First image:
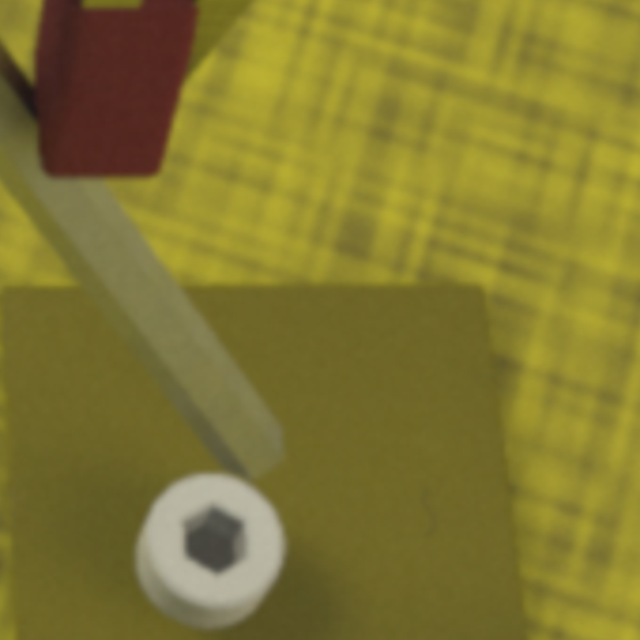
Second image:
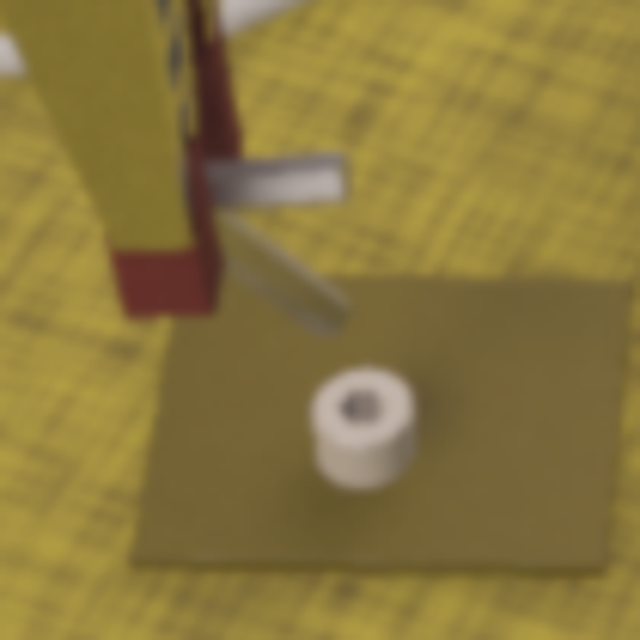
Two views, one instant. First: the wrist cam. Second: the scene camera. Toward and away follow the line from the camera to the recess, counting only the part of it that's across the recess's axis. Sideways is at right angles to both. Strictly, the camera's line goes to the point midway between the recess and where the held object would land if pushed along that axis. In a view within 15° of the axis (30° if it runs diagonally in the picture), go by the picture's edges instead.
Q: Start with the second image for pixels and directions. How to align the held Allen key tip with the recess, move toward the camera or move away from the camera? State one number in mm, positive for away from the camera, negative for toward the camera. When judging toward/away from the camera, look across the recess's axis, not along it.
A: -1.4
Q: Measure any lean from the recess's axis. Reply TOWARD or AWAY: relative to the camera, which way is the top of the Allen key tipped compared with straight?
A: TOWARD
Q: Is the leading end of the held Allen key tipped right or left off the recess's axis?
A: right
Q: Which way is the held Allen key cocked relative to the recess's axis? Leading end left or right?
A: right
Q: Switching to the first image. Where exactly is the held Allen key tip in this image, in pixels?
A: (254, 450)
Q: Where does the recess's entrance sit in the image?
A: (215, 539)
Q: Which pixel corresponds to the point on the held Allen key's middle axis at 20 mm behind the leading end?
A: (146, 306)
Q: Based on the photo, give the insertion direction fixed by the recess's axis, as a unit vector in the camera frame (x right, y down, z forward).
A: [0.04, 0.42, 0.90]
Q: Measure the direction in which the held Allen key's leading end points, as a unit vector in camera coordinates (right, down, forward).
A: [0.49, 0.56, 0.67]
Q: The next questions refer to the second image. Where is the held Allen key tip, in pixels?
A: (329, 314)
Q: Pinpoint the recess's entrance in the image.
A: (363, 405)
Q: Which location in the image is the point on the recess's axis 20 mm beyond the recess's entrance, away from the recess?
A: (354, 275)
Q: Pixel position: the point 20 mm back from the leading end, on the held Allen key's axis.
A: (265, 268)
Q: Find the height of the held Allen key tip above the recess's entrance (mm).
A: 12.8
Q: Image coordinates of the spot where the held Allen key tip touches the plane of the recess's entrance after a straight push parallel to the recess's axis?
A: (335, 397)
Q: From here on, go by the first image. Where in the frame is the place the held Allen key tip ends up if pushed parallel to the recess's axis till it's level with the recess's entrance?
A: (226, 500)
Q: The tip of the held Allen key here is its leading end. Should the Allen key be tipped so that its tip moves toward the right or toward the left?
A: Its tip should move toward the left.
